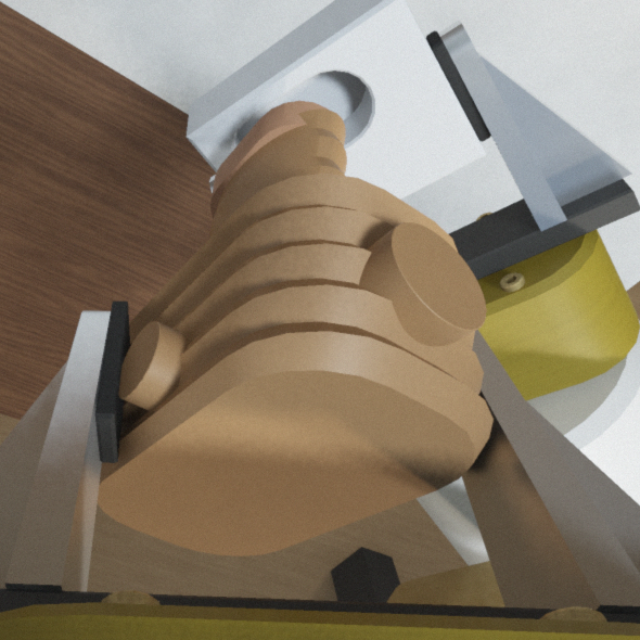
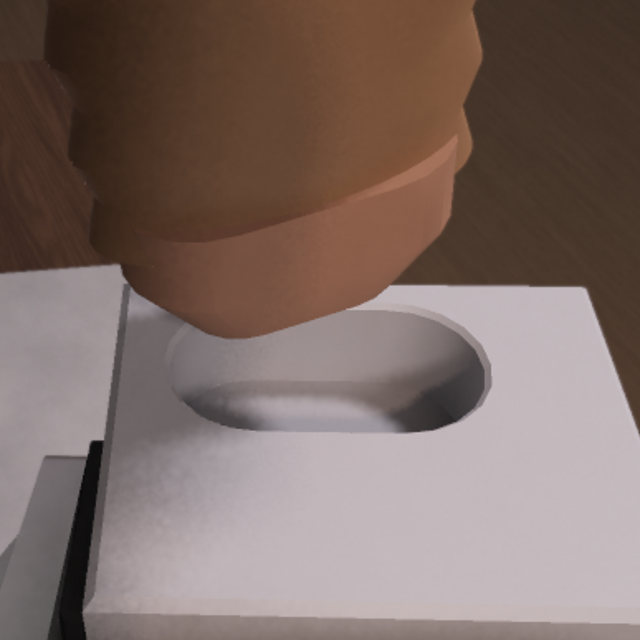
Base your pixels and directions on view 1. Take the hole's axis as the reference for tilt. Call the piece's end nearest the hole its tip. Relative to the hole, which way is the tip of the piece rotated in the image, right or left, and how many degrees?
Right, 4 degrees
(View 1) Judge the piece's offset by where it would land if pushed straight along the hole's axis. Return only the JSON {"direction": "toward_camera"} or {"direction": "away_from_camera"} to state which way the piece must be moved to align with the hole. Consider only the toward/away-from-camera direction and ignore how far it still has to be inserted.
{"direction": "away_from_camera"}
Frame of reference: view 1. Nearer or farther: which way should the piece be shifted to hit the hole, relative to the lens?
Farther
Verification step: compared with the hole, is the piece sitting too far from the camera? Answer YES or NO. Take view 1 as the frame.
NO
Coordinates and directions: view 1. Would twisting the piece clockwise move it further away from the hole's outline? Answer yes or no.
No
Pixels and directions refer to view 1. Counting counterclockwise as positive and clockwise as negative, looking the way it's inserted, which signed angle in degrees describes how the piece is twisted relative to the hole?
20°
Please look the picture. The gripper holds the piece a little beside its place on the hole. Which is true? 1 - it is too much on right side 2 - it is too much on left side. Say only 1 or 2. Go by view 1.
2
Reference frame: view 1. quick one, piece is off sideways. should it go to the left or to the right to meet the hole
to the right
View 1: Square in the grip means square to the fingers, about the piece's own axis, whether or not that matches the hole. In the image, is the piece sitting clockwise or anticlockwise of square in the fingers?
clockwise
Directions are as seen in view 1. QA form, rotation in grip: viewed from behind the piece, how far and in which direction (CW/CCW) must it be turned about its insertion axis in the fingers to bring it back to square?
31° CCW
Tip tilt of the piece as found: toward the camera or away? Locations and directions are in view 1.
As found, the tip is tilted 5° toward the camera.
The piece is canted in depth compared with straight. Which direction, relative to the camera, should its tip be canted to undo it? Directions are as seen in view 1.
Away from the camera
